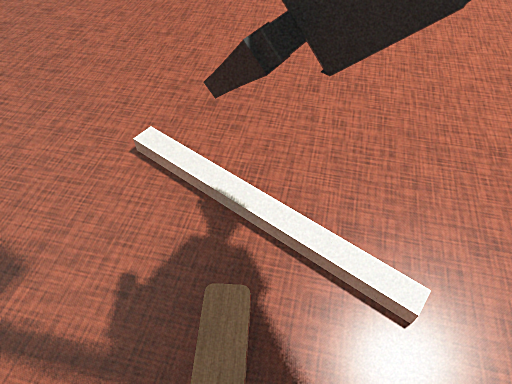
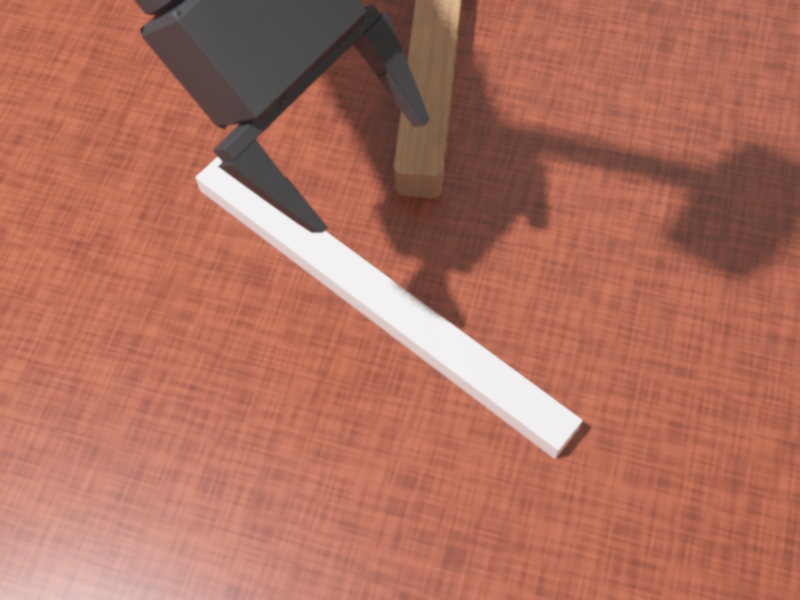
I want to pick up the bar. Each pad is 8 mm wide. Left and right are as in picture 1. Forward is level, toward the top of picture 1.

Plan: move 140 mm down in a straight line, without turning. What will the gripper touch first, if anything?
The table
